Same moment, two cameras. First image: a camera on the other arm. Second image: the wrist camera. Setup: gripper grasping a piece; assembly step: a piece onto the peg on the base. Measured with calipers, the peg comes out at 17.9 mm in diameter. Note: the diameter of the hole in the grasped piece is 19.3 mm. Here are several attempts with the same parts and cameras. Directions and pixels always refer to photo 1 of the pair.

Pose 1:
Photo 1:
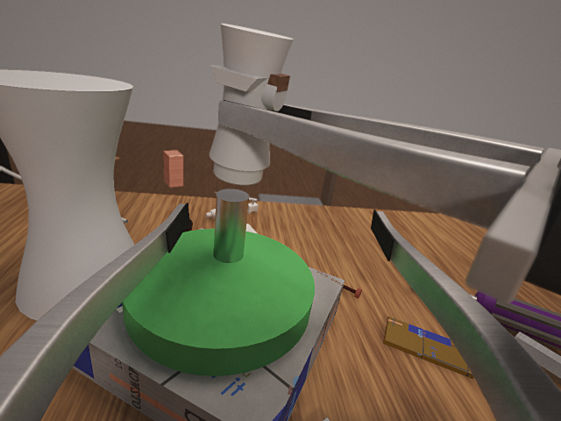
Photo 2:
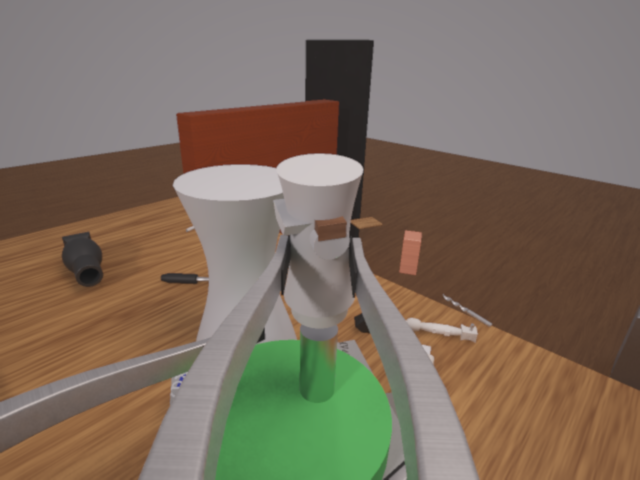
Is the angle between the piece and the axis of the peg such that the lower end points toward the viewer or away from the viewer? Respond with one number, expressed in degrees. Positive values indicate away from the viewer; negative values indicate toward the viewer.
+5

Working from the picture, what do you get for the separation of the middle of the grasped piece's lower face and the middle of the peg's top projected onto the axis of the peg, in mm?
13.2 mm

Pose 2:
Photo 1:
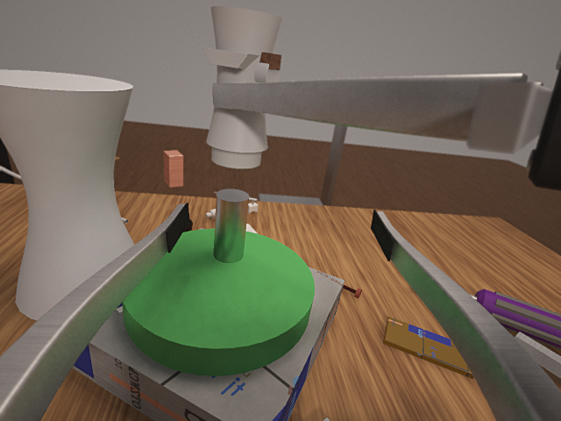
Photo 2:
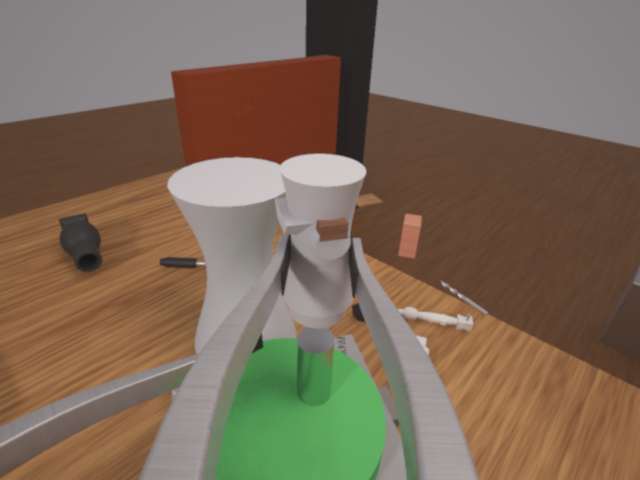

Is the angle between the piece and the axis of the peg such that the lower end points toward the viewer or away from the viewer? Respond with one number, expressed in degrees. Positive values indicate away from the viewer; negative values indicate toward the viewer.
0

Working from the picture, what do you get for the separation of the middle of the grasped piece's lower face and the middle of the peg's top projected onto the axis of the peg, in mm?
19.4 mm
